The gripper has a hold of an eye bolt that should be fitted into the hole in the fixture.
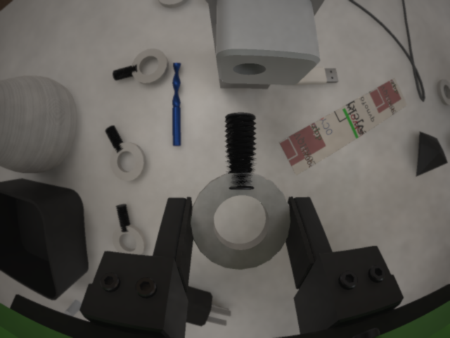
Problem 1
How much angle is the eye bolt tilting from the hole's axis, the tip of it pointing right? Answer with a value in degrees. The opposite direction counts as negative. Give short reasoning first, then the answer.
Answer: Tip at x=240, y=116
30 mm back along its center line: x=240, y=212
If it were straight, that would be at x=239, y=210
The difference has a component of 1.2 px right
At about 3.15 px/mm, that's 1.2 / 3.15 = 0.4 mm
Its rear end leans asin(0.4 / 30) = 1° that way, so its tip points left
Final answer: -1
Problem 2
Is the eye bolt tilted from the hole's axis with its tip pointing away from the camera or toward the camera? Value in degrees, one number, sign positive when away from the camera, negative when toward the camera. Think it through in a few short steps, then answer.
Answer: Tip at x=240, y=116
30 mm back along its center line: x=240, y=212
If it were straight, that would be at x=239, y=210
The difference has a component of 2.2 px toward the camera
At about 0.84 px/mm, that's 2.2 / 0.84 = 2.6 mm
Its rear end leans asin(2.6 / 30) = 5° that way, so its tip points away from the camera
Final answer: 5
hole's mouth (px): x=249, y=69
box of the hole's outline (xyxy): [233, 63, 265, 74]
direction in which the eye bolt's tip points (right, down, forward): [0.00, -1.00, -0.01]
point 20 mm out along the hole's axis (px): x=250, y=129
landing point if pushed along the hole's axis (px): x=239, y=69
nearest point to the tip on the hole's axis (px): x=250, y=116
